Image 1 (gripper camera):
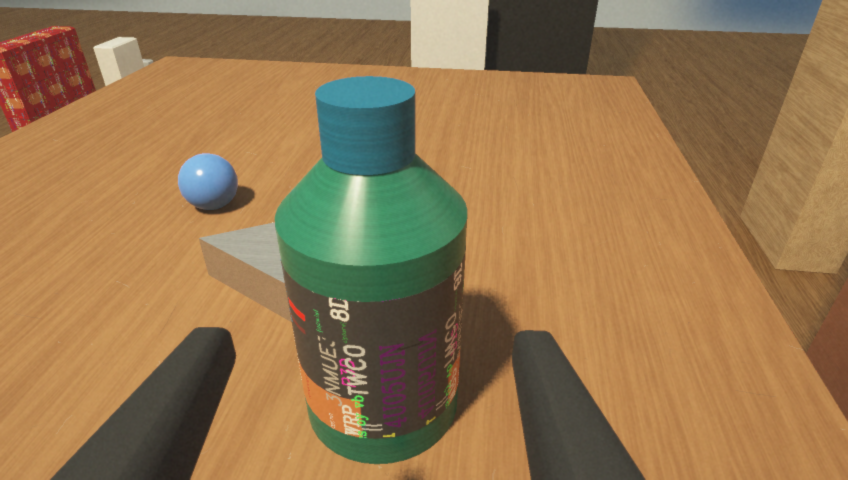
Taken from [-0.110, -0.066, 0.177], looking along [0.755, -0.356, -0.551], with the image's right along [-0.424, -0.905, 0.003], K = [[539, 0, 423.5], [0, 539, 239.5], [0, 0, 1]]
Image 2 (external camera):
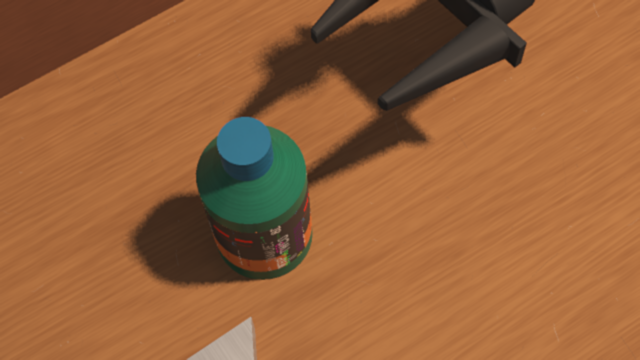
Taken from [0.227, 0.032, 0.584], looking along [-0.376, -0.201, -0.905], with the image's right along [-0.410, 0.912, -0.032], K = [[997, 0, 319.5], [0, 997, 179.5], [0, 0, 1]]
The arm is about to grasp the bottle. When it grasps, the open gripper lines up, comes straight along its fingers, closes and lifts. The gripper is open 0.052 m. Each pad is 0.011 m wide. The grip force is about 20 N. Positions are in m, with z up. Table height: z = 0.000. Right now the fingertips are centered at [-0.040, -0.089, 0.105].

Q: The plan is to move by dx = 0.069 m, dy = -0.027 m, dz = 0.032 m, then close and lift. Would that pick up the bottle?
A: No

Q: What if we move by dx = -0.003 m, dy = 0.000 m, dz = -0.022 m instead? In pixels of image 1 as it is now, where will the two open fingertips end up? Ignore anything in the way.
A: [256, 431] and [511, 434]
